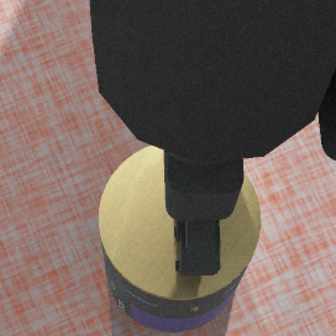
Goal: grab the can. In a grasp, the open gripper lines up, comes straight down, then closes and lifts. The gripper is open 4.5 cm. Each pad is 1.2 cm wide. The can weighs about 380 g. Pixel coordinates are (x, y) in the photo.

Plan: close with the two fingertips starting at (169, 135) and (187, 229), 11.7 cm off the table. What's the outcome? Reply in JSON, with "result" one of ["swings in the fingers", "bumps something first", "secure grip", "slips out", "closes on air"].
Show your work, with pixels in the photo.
Way in: clear.
Between the pads: nothing. They close 0.7 cm short of it.
Answer: {"result": "closes on air"}
